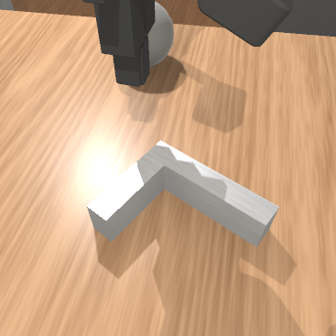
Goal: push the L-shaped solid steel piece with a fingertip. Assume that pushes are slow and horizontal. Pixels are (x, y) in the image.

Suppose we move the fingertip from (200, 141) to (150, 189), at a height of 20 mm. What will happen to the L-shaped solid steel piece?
It slides, and turns counterclockwise by about 35° (seen from above).
